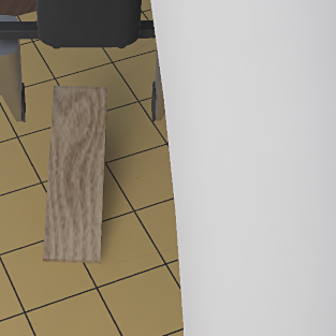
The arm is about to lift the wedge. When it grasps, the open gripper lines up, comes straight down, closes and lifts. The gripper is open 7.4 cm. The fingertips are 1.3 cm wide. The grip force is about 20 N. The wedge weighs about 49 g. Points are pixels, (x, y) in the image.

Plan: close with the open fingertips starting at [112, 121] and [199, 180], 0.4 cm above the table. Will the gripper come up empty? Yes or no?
Yes
